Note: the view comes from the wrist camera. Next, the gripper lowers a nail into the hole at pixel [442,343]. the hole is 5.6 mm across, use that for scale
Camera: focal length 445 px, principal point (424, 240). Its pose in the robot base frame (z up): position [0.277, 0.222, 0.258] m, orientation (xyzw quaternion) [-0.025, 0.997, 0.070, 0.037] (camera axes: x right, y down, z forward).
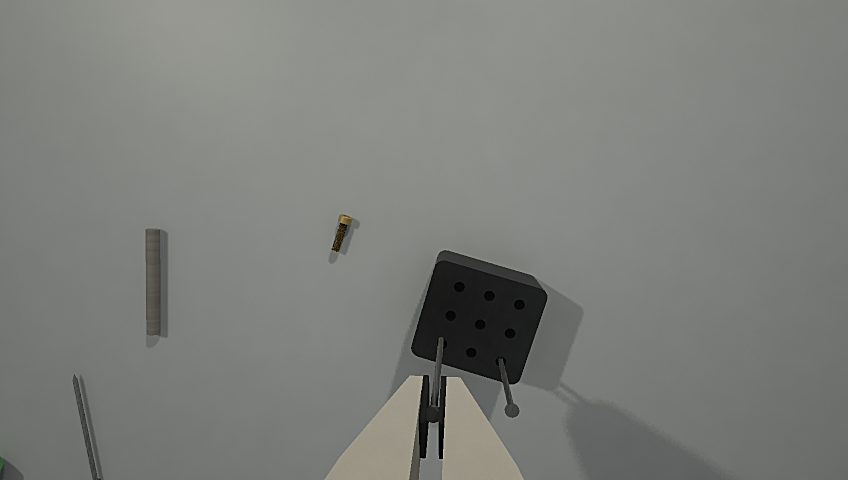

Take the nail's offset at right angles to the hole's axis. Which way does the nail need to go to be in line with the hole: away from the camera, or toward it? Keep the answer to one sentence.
It needs to go away from the camera.
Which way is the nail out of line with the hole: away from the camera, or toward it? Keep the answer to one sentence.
It is out of line toward the camera.
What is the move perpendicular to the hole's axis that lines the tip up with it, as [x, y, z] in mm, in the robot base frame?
[-0.3, 5.9, 0.0]
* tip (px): (441, 337)
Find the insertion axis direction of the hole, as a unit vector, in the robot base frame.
[0.00, 0.00, -1.00]
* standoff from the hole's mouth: 0.0060 m
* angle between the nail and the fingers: 17°
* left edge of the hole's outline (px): (436, 343)
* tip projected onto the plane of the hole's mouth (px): (441, 333)
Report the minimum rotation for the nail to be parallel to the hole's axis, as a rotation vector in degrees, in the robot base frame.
[0, 0, 0]
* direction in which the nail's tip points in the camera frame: [0.08, -0.13, 0.99]
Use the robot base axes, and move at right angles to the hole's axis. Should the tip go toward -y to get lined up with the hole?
no
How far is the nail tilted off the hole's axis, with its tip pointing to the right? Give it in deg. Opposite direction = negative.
0
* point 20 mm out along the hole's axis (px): (440, 359)
